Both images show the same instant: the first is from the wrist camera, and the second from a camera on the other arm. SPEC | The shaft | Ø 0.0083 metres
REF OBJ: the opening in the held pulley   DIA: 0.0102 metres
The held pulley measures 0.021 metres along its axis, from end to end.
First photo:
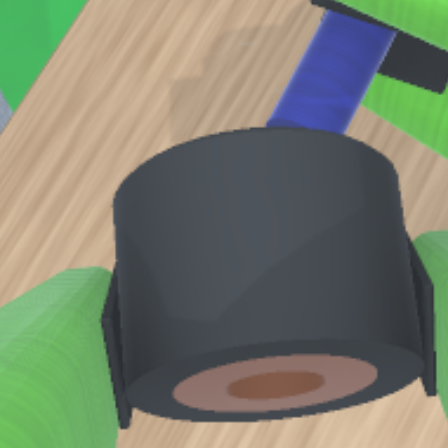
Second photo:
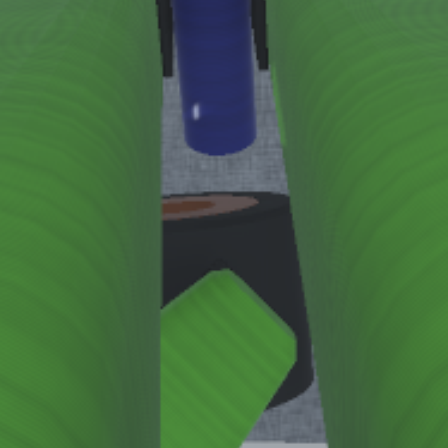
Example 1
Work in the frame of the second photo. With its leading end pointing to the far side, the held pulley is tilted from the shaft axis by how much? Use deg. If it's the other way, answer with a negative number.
32
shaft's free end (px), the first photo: [298, 141]
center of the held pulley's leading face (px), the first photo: [255, 193]
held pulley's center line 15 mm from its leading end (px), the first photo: [270, 329]
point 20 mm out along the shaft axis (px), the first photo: [218, 294]
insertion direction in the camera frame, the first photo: [0.43, -0.87, 0.22]
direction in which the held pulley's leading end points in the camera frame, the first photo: [-0.10, -0.96, 0.25]
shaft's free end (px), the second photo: [220, 133]
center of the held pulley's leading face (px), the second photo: [174, 207]
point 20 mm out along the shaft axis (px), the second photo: [230, 266]
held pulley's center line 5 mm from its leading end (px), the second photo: [177, 249]
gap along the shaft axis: 10.2 mm
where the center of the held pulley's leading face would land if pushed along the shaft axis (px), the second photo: [166, 137]
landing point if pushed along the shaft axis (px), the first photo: [297, 113]
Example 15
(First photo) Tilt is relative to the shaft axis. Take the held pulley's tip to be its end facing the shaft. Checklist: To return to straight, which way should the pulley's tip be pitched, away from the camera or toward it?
The tip should be pitched 8° toward the camera.
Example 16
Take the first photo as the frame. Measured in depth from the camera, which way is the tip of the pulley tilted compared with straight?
Away from the camera
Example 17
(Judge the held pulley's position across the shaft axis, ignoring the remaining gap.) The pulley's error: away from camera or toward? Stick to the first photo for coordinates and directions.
Toward the camera.
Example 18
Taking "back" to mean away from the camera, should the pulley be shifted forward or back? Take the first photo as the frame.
back
